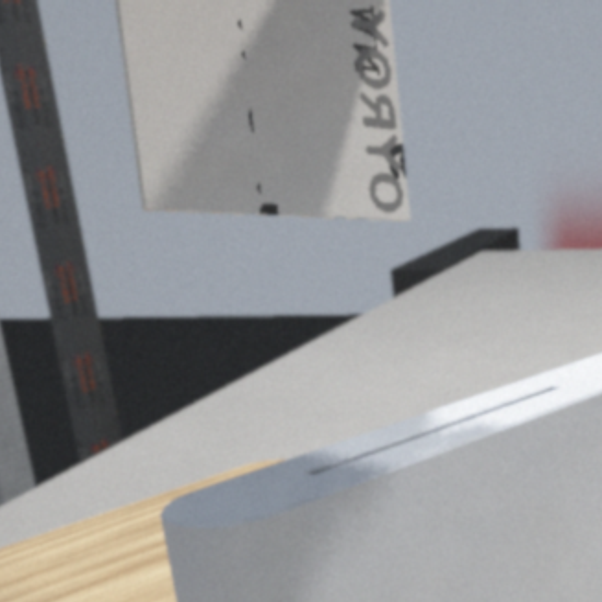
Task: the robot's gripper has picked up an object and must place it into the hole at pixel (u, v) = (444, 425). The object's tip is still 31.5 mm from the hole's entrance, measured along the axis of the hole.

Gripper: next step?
Swing the object's top 11.1 deg closer to the camera, pivoting on its tip. Roll it 3.3 deg clockwise, as seen from its top. Move the object 19.8 mm right and 16.9 mm closer to the camera. Then slide it straight in.
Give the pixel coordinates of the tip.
(291, 216)
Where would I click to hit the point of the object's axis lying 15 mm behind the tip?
(279, 116)
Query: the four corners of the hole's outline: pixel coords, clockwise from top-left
(305, 471), (549, 386), (558, 387), (315, 473)
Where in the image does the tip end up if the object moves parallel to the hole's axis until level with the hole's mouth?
(317, 411)
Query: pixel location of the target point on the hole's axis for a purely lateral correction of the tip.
(424, 218)
